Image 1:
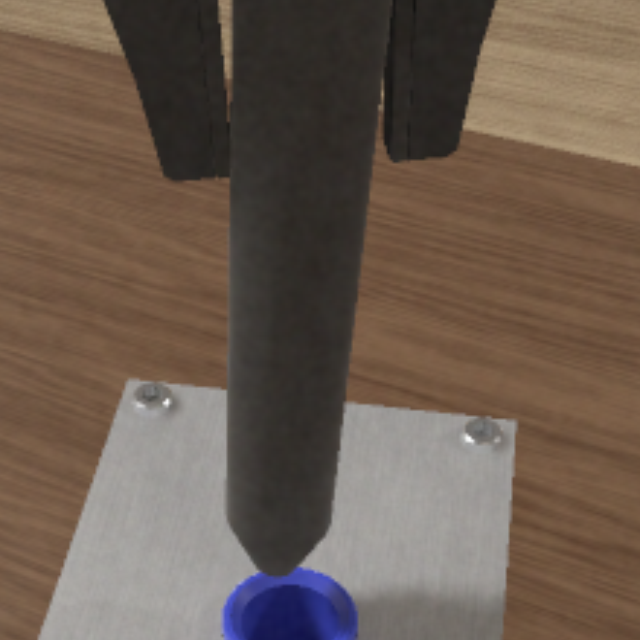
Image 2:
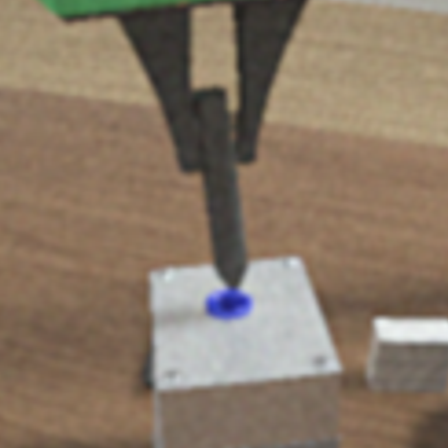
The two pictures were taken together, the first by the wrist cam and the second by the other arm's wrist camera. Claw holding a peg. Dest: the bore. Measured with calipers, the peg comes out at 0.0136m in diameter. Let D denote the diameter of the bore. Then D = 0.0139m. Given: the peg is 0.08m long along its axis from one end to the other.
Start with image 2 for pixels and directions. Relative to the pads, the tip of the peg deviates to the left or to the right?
Right
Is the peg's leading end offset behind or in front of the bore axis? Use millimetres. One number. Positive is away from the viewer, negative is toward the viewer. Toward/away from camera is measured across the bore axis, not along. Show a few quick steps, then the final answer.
Image 2: tip at [233, 286], bore at [228, 300]
Image 1: tip at [276, 560], bore at [290, 615]
Let g be the gap along the axis, d the offset away from image 2's camera, and s the offset to the right in image 2
s ≈ 2.4 mm
In image 2 it looks 5.6 mm out along the axis: 0.85 g + 0.52 d = 5.6
In image 1 it looks 7.3 mm out along the axis: 0.66 g - 0.73 d + 0.18 s = 7.3
Solving: g = 7.9 mm, d = -2.2 mm
=> -2.2
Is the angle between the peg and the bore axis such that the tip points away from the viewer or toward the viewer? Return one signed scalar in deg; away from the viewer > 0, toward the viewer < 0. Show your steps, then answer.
If it were straight, the peg would be seen about 59° from end-on
It's seen about 58° from end-on
Its back end leans 59 - 58 = 1° toward the viewer, so its tip points away from the viewer
=> +1
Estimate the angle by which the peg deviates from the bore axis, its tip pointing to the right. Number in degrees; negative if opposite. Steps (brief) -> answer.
Tip at [233, 286]
50 mm back along its center line: [218, 170]
If it were straight, that would be at [227, 167]
The difference has a component of 8.9 px to the left
At about 2.74 px/mm, that's 8.9 / 2.74 = 3.2 mm
Its back end leans asin(3.2 / 50) = 4° that way, so its tip points to the right
=> +4
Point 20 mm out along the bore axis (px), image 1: [287, 507]
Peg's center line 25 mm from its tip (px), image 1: [286, 405]
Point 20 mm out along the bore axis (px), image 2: [226, 256]
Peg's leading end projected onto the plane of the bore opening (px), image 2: [234, 303]
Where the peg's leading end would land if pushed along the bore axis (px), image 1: [277, 600]
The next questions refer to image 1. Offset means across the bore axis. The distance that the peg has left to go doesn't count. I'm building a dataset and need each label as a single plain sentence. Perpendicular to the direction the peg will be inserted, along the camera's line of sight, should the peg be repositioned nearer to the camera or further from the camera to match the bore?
It should be repositioned nearer to the camera.
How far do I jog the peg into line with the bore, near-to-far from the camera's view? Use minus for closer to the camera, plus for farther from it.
-2.8 mm
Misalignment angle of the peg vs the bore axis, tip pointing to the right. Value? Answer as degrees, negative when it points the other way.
-4
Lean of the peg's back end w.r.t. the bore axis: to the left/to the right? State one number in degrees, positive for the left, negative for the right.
-4
